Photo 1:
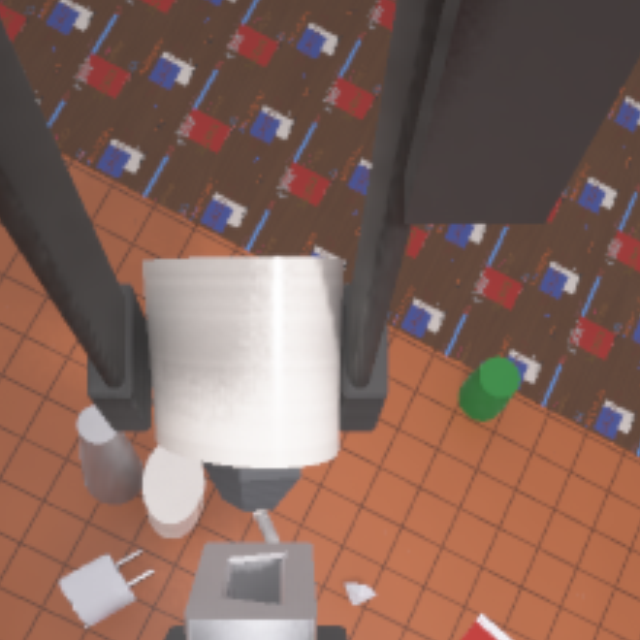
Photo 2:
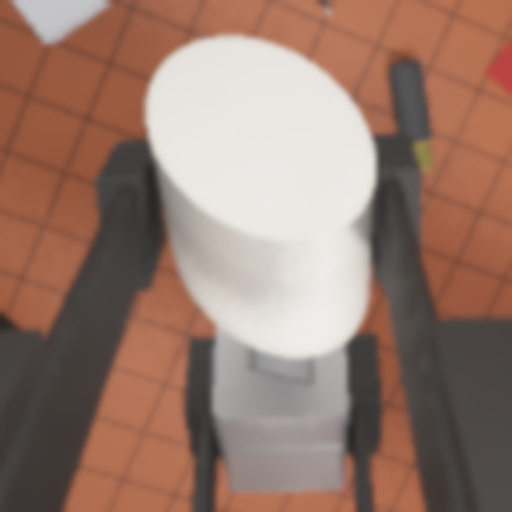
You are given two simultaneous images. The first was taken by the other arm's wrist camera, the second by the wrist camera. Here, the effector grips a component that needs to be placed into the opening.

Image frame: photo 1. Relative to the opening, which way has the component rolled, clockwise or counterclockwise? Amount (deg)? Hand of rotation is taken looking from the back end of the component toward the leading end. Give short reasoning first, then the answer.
Across its leading end, its midline runs from (232, 505) to (258, 501)
Matched to the opening, that would run from (231, 503) to (259, 503)
So it's rolled about 28° counterclockwise
So: 28 degrees counterclockwise

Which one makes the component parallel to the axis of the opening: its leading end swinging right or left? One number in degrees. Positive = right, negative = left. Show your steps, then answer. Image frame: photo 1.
Leading end at (245, 503)
30 mm back along its center line: (241, 340)
If it were straight, that would be at (240, 340)
The difference has a component of 0.4 px right
At about 5.6 px/mm, that's 0.4 / 5.6 = 0.1 mm
Its back end leans asin(0.1 / 30) = 0° that way
So: 0

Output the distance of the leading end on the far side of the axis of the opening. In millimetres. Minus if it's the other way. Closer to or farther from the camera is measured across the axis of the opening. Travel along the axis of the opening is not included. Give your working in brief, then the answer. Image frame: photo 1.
Photo 1: leading end at (245, 503), opening at (254, 576)
Photo 2: leading end at (269, 288), opening at (280, 320)
Let g be the gap along the axis, d the offset away from photo 1's camera, and s the offset to the right in photo 1
s ≈ -1.5 mm
In photo 1 it looks 14.4 mm out along the axis: 0.92 g + 0.39 d = 14.4
In photo 2 it looks 6.0 mm out along the axis: 0.51 g + 0.86 d = 6.0
Solving: g = 17.0 mm, d = -3.1 mm
So: -3.1

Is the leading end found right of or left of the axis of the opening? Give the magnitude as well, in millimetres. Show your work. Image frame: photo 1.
Leading end at (245, 503), opening at (254, 576)
Gap along the axis ≈ 17.0 mm
Pushed straight in, it lands at (247, 582)
Its miss has a component of 7.2 px left
Scale that way ≈ 4.75 px/mm
Offset = 7.2 / 4.75 = 1.5 mm
So: 1.5 mm left
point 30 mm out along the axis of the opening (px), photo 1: (251, 433)
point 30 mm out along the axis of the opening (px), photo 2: (274, 232)
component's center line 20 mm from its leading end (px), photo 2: (264, 220)
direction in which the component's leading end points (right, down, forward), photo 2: [0.01, 0.70, 0.72]
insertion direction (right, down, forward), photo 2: [0.01, 0.67, 0.74]
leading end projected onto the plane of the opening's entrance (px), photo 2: (273, 334)
